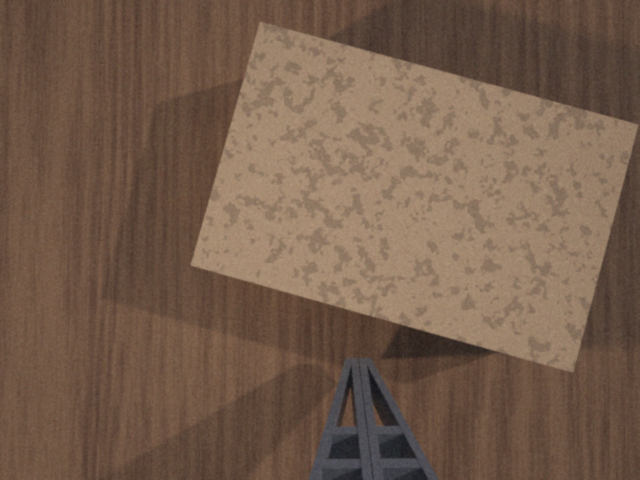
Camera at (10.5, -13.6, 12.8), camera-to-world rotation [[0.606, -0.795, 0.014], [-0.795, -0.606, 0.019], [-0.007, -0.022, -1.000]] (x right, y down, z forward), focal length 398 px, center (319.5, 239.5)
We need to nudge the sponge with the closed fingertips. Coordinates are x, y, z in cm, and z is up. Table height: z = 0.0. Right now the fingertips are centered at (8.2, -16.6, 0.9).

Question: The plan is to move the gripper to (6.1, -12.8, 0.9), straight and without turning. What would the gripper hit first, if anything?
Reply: Nothing

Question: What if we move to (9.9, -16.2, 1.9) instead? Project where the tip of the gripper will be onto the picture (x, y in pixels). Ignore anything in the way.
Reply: (386, 324)

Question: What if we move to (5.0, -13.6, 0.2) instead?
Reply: (217, 386)

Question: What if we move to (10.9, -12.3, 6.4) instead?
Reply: (273, 178)

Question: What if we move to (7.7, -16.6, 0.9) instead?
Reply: (345, 382)
